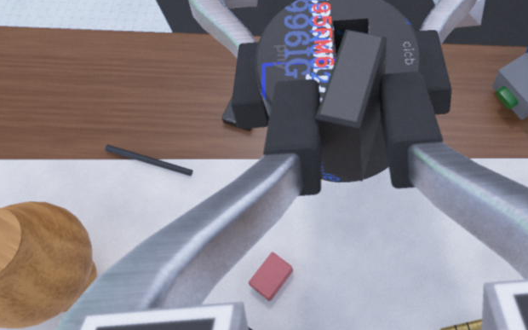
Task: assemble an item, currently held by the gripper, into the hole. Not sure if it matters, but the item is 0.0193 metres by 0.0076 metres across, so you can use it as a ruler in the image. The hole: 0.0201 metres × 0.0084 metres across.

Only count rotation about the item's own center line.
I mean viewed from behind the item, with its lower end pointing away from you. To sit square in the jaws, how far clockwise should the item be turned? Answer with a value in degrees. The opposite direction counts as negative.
-18.5

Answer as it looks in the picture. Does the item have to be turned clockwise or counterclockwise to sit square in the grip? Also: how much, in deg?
Counterclockwise, 18.5°
